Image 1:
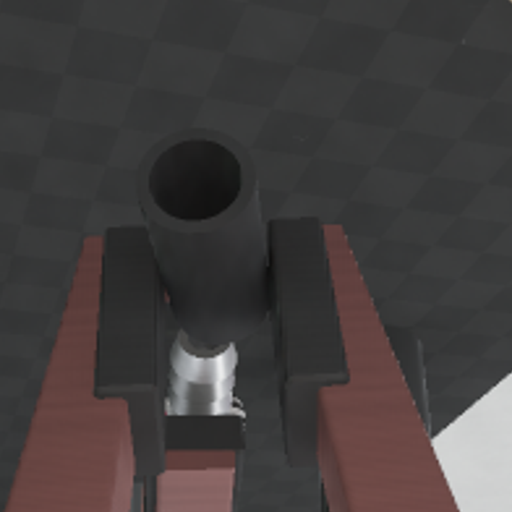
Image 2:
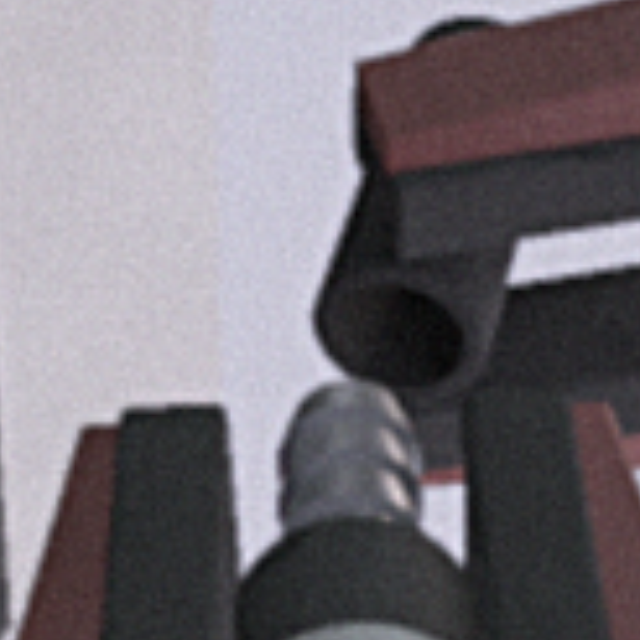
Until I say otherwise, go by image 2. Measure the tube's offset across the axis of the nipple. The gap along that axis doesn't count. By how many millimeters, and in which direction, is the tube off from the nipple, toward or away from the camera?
1.3 mm away from the camera
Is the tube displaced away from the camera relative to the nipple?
Yes
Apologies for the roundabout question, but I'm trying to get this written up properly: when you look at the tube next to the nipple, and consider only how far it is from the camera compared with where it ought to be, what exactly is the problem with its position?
It's too far from the camera
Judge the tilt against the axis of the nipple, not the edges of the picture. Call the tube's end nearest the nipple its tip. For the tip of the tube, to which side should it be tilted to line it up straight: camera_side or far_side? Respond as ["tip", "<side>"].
["tip", "camera_side"]
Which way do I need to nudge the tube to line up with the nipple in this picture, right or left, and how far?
Left, 3.7 mm
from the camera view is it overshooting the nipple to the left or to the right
to the right
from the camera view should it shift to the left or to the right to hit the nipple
to the left
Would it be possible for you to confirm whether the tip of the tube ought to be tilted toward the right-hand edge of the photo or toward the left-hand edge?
It ought to be tilted toward the right-hand edge.
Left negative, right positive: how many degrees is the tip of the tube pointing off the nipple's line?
-16°
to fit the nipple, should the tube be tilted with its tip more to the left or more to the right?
right
